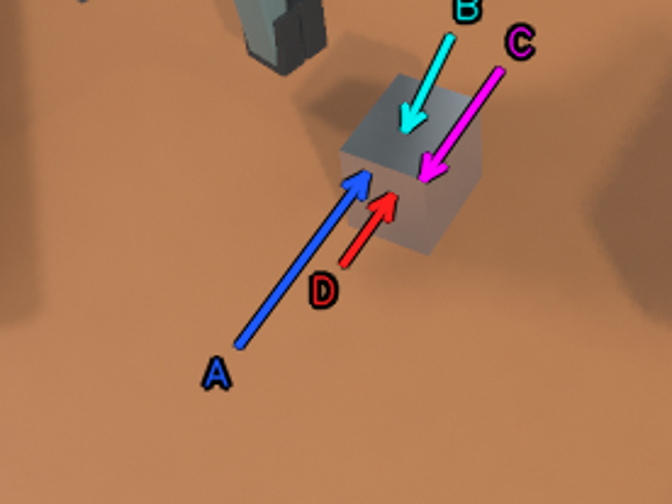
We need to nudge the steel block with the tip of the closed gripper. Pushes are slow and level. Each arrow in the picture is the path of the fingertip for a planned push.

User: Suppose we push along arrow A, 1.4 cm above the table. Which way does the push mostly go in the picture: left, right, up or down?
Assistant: up

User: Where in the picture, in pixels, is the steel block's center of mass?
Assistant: (413, 164)

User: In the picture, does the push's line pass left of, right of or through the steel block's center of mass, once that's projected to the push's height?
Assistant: Left of it

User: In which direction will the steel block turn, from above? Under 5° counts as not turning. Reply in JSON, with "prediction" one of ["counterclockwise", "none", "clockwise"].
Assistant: {"prediction": "clockwise"}
